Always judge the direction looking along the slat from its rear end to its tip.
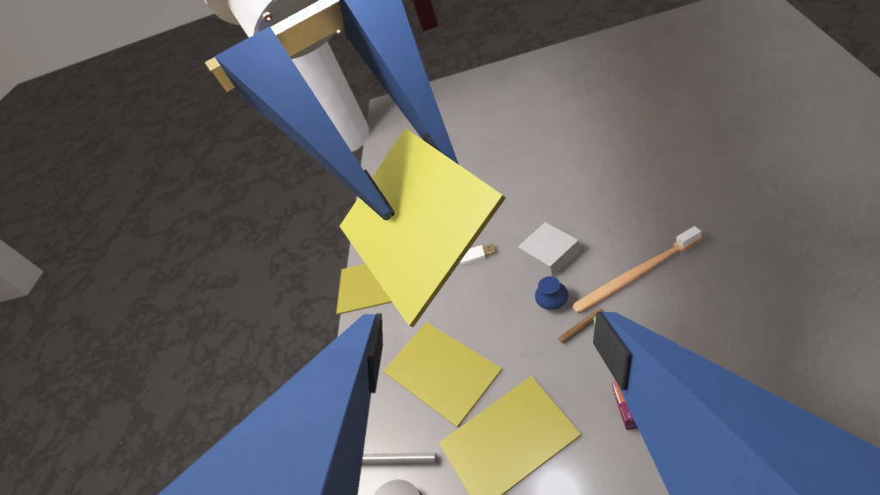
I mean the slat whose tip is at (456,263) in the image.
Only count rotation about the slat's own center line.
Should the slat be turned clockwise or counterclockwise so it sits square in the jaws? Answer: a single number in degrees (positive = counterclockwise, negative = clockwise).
+27.4
